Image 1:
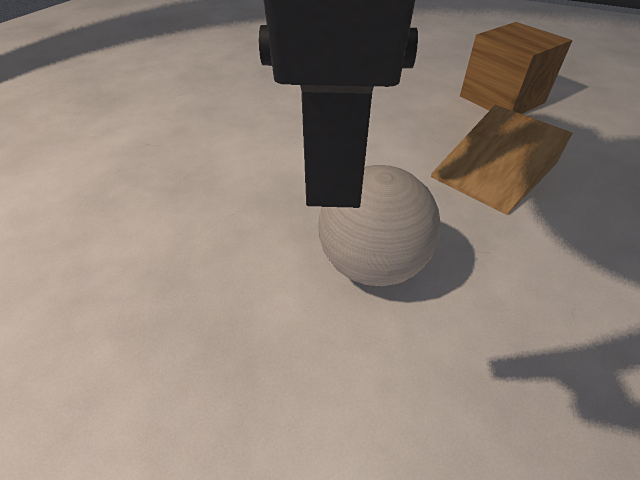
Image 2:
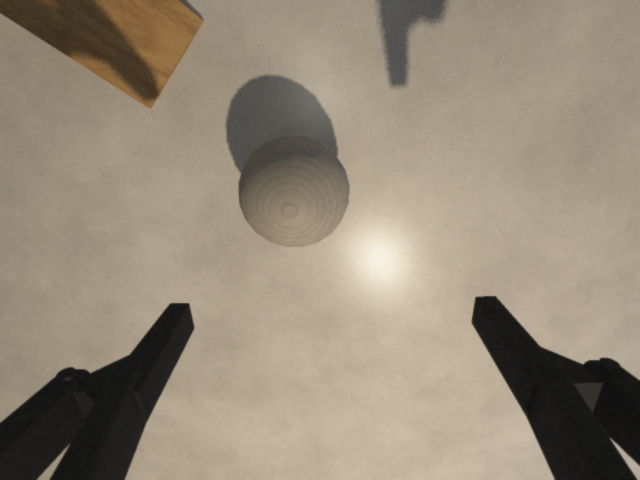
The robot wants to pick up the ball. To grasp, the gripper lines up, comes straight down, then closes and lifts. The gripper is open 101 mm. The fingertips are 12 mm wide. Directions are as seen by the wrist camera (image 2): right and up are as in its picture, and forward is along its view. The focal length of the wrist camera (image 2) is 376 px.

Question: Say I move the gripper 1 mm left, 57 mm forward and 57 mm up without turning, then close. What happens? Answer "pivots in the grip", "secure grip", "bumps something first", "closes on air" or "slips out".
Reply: secure grip
